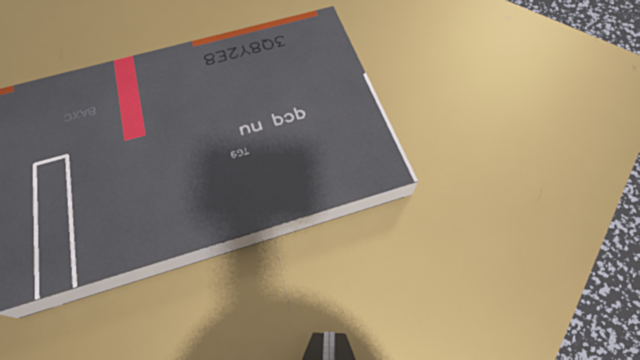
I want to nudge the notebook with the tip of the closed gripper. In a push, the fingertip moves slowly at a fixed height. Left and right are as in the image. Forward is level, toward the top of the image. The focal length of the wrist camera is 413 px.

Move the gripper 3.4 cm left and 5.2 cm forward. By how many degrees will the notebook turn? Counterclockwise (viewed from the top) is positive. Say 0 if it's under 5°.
0

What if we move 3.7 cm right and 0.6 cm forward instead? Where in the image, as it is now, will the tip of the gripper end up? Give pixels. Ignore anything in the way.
[462, 329]

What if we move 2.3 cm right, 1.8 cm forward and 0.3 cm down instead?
[404, 285]
